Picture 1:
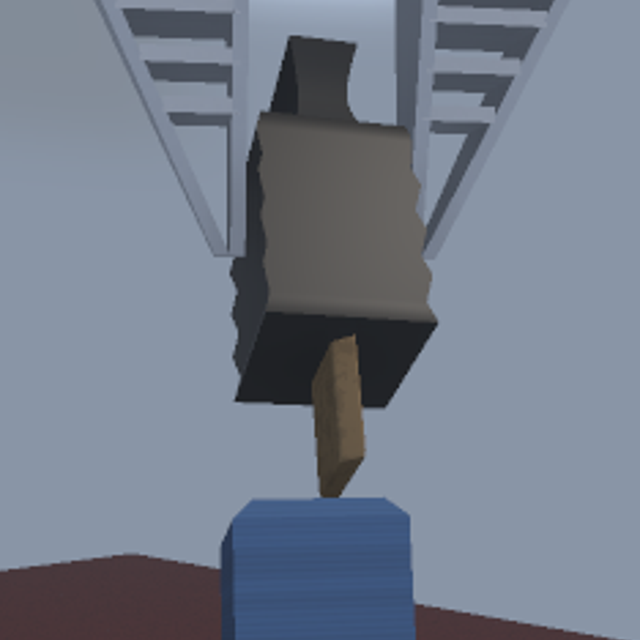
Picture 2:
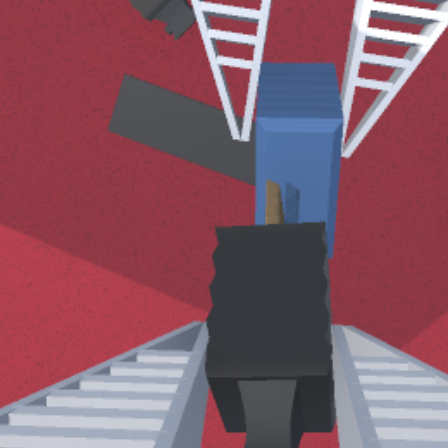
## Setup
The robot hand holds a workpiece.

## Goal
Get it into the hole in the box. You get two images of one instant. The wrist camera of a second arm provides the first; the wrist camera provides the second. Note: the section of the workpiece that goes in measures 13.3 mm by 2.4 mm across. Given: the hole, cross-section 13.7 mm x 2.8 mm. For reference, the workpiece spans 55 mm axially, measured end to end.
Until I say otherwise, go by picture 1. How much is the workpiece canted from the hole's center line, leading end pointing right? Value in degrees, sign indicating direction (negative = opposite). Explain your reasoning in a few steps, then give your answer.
Leading end at (339, 480)
50 mm back along its center line: (311, 117)
If it were straight, that would be at (323, 51)
The difference has a component of 13.7 px left
At about 8.24 px/mm, that's 13.7 / 8.24 = 1.7 mm
Its rear end leans asin(1.7 / 50) = 2° that way, so its leading end points right
=> 2
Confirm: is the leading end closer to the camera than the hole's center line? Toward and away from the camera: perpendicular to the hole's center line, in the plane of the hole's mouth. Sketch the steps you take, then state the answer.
Picture 1: leading end at (339, 480), hole at (306, 518)
Picture 2: leading end at (276, 201), hole at (291, 211)
Let g be the gap along the axis, d the offset away from picture 1's camera, and s the offset to the right in picture 1
s ≈ 3.8 mm
In picture 1 it looks 3.9 mm out along the axis: 0.99 g - 0.1 d = 3.9
In picture 2 it looks -2.0 mm out along the axis: 0.57 g + 0.81 d - 0.15 s = -2.0
Solving: g = 3.5 mm, d = -4.2 mm
=> yes
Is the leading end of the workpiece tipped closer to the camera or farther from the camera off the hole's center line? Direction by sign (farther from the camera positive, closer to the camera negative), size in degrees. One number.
-15
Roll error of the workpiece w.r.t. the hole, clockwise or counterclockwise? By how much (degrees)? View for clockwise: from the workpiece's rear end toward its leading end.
7 degrees counterclockwise
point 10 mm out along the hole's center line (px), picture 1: (303, 429)
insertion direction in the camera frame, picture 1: [0.03, 0.98, -0.18]
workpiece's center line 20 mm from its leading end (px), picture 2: (274, 288)
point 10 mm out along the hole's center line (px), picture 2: (292, 241)
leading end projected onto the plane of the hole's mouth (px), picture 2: (276, 191)
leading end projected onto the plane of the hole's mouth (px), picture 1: (341, 512)
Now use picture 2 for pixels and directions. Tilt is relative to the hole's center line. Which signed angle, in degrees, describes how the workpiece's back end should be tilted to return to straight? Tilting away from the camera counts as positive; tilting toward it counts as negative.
-15°
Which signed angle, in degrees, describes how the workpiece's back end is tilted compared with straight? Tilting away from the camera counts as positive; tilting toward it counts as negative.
+15°
